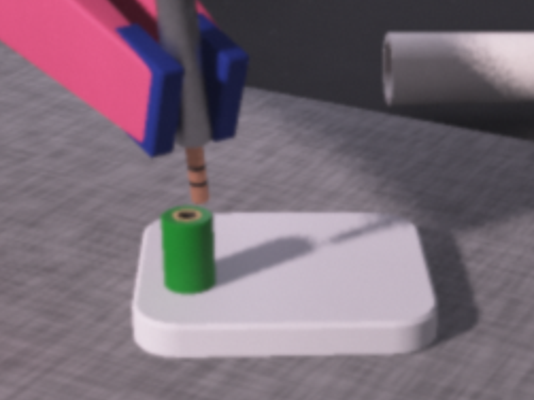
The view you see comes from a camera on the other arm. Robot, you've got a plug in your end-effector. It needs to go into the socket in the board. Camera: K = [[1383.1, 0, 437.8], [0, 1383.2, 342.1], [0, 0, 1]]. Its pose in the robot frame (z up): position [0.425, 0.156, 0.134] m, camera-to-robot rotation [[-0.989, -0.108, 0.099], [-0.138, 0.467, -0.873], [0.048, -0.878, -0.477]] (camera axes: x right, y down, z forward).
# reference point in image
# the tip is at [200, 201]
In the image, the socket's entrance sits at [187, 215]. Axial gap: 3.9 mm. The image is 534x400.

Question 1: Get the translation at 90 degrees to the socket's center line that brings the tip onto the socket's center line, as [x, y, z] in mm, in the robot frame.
[3.4, -1.5, 0.0]
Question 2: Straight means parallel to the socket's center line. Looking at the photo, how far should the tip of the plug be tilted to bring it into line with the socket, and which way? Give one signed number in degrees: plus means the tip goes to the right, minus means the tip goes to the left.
-4°
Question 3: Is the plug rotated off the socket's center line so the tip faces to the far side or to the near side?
far side
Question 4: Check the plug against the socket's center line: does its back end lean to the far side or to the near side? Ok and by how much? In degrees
near side, 9°
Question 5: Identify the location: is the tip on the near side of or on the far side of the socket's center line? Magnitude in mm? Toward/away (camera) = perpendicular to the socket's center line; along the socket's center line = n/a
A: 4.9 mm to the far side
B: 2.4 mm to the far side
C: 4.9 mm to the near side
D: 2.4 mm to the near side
D
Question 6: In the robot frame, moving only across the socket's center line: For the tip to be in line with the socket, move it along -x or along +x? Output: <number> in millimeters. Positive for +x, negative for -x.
3.4
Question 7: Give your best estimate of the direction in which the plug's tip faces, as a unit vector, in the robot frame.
[-0.03, -0.17, -0.99]
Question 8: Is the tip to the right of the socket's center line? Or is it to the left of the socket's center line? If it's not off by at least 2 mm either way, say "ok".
right
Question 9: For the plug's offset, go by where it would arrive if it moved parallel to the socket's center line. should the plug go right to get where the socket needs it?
no
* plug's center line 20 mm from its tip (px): [189, 110]
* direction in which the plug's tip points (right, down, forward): [0.00, 0.79, 0.61]
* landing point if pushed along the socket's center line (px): [201, 219]
